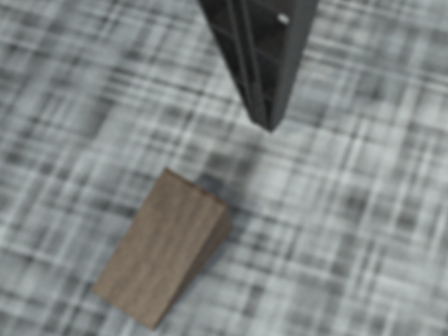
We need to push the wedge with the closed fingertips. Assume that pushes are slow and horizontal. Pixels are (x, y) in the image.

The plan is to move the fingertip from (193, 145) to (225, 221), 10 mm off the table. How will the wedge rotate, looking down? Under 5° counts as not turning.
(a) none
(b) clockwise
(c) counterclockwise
b
